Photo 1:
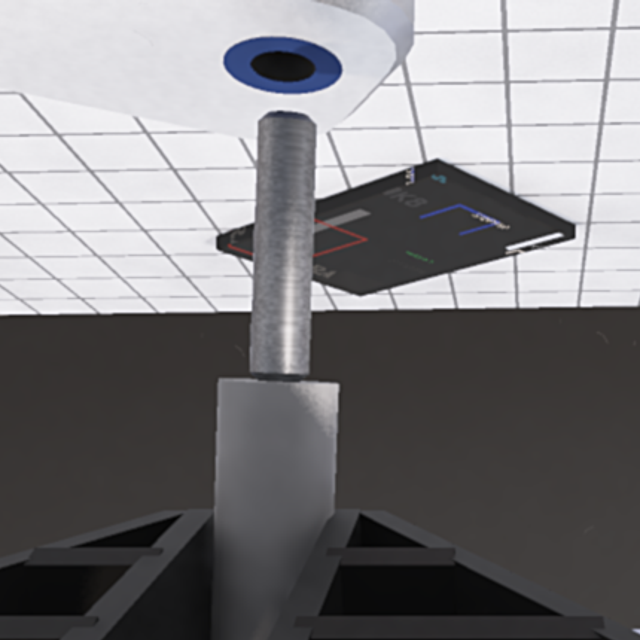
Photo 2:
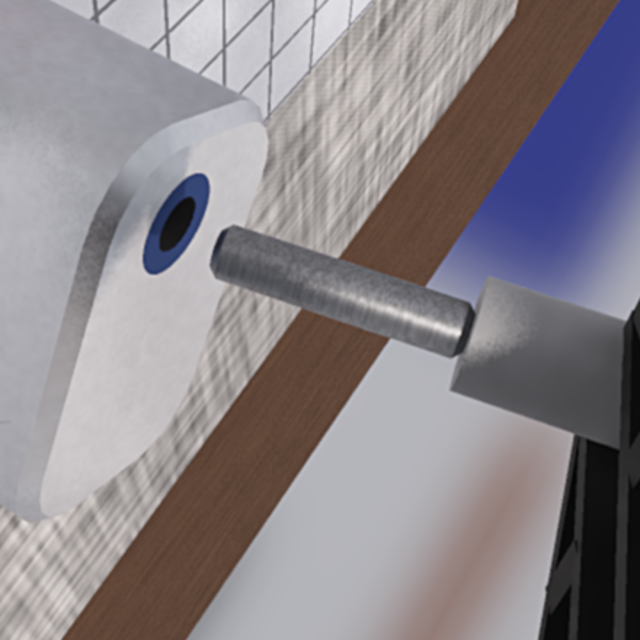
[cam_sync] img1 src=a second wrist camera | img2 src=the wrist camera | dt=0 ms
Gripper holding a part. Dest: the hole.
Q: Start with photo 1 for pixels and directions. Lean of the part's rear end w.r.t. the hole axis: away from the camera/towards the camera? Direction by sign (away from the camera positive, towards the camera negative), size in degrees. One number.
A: 14

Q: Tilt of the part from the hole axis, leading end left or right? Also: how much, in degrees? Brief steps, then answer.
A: Leading end at [287, 114]
30 mm back along its center line: [273, 555]
If it were straight, that would be at [274, 559]
The difference has a component of 1.6 px left
At about 15.35 px/mm, that's 1.6 / 15.35 = 0.1 mm
Its rear end leans asin(0.1 / 30) = 0° that way
Answer: 0 degrees

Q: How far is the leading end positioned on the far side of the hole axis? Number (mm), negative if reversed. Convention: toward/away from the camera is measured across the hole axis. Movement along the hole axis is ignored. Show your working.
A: Photo 1: leading end at [287, 114], hole at [283, 66]
Photo 2: leading end at [216, 248], hole at [176, 224]
Let g be the gap along the axis, d the offset away from photo 1's camera, and s the offset to the right in photo 1
s ≈ 0.4 mm
In photo 1 it looks 3.1 mm out along the axis: 0.89 g + 0.46 d = 3.1
In photo 2 it looks 0.2 mm across the axis (down is positive): -0.73 d - 0.69 s = 0.2
Solving: g = 3.8 mm, d = -0.7 mm
Answer: -0.7
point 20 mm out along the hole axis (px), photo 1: [274, 349]
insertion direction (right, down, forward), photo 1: [0.00, -0.98, 0.18]
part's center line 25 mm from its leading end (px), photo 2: [572, 368]
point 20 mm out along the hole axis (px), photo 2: [425, 361]
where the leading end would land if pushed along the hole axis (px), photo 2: [172, 224]
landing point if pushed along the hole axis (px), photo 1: [289, 62]
